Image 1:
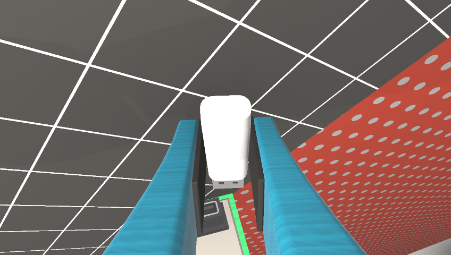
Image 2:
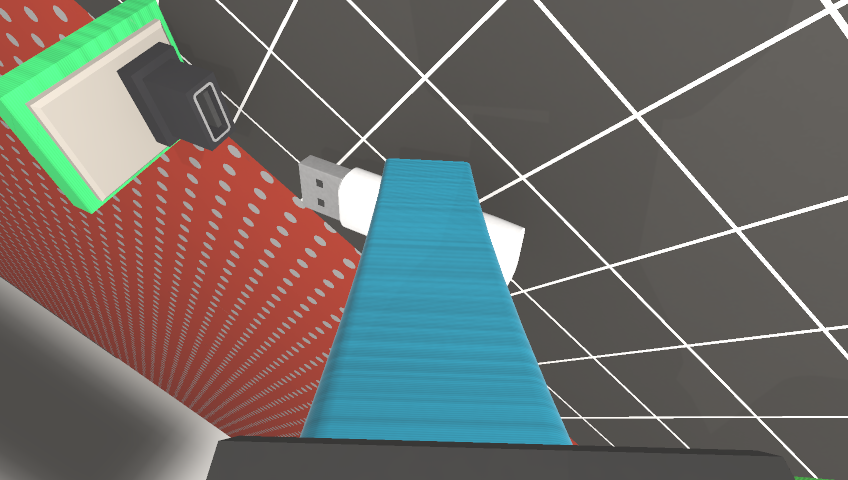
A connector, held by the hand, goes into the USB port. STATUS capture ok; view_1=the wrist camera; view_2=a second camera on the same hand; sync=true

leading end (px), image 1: (228, 183)
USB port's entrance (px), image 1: (203, 210)
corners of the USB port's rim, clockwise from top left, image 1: (188, 208), (215, 201), (217, 211), (190, 218)
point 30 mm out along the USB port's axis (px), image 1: (197, 184)
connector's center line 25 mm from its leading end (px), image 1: (227, 153)
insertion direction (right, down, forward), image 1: [0.02, 0.53, 0.85]
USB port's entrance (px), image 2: (212, 112)
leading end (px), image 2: (306, 180)
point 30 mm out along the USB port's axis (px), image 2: (319, 150)
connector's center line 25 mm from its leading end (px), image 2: (399, 216)
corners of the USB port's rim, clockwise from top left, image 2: (195, 96), (210, 84), (228, 127), (215, 140)
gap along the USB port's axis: 23.1 mm
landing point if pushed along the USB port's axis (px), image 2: (230, 152)
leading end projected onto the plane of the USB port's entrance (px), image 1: (229, 203)
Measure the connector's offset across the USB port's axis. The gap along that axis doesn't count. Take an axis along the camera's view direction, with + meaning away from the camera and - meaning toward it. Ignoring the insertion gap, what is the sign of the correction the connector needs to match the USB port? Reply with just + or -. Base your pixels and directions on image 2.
-
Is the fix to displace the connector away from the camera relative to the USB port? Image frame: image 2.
No
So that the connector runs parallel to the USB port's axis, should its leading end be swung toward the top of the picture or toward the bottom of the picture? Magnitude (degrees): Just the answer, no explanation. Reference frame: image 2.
0°
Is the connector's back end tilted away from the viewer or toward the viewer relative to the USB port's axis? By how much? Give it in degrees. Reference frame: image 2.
0°
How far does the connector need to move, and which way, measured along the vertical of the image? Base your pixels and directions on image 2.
7.3 mm toward the top
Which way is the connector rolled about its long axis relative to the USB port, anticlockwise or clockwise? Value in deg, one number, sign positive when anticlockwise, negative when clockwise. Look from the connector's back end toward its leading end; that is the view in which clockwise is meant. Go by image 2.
-13
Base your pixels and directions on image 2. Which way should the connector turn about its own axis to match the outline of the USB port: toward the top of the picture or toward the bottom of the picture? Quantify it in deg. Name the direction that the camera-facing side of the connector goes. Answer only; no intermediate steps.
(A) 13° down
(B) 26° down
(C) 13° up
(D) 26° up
A
